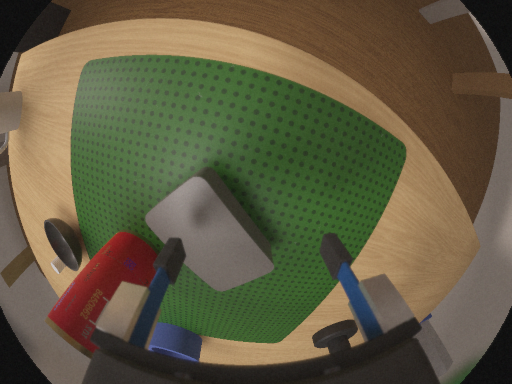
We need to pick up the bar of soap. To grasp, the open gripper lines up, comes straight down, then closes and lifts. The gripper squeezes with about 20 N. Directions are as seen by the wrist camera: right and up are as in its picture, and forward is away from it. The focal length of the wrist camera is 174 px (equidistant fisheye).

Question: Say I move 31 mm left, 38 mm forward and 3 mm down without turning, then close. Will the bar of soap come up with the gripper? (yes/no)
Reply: yes

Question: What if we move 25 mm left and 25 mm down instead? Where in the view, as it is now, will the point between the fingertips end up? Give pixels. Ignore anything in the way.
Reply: (209, 285)

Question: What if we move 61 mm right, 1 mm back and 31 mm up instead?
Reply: (359, 189)

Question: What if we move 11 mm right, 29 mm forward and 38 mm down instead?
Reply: (268, 282)

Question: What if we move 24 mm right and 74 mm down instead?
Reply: (288, 341)

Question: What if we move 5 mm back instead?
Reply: (252, 251)

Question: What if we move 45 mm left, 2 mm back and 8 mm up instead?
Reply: (170, 232)
